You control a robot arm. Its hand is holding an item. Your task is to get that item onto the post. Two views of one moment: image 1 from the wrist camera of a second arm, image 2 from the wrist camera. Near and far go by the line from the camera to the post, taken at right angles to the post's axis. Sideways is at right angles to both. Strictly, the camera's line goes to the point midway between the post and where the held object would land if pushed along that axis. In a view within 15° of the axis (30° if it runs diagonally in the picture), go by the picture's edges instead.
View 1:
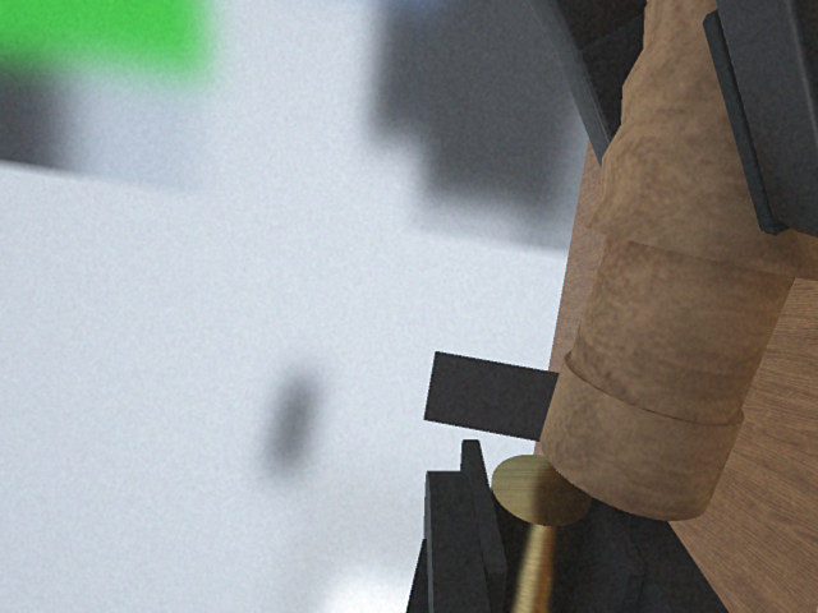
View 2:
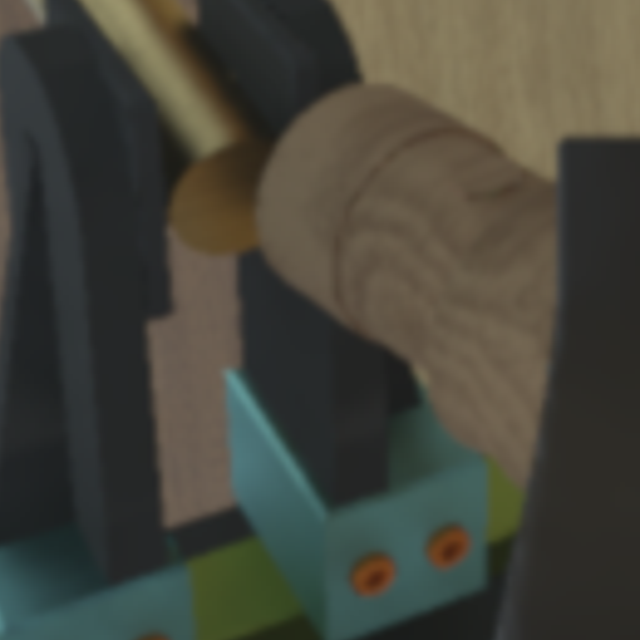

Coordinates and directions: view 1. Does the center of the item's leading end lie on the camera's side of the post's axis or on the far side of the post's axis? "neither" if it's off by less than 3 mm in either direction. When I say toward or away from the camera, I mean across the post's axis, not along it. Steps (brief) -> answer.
View 1: leading end at (618, 467), post at (540, 487)
View 2: leading end at (350, 186), post at (236, 198)
Let g be the gap along the axis, d the offset away from view 1's camera, and s the offset to the right in view 1
s ≈ 7.8 mm
In view 1 it looks 4.3 mm out along the axis: 0.74 g + 0.67 d - 0.06 s = 4.3
In view 2 it looks 4.4 mm out along the axis: 0.67 g - 0.48 d + 0.57 s = 4.4
Solving: g = 2.8 mm, d = 4.0 mm
Final answer: Far side
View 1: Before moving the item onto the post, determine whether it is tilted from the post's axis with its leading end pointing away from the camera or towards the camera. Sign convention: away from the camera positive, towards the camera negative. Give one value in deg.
-12
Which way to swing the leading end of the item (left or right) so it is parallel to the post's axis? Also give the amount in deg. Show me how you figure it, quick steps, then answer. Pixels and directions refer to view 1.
Leading end at (618, 467)
30 mm back along its center line: (710, 205)
If it were straight, that would be at (681, 207)
The difference has a component of 36.2 px right
At about 11.95 px/mm, that's 36.2 / 11.95 = 3.0 mm
Its rear end leans asin(3.0 / 30) = 6° that way, so its leading end points left
Final answer: 6° right
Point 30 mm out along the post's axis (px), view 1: (580, 237)
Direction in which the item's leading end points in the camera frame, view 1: [-0.19, 0.94, 0.27]
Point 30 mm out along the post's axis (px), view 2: (398, 432)
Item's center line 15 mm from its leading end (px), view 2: (461, 258)
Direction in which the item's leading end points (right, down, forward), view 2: [-0.64, -0.32, 0.69]
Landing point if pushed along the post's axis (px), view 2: (335, 167)
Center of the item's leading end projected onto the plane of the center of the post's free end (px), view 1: (614, 485)
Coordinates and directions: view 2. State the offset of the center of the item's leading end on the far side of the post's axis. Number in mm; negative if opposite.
3.7
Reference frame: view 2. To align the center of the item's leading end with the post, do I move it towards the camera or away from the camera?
Towards
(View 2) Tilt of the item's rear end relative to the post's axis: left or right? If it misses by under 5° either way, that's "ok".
Right
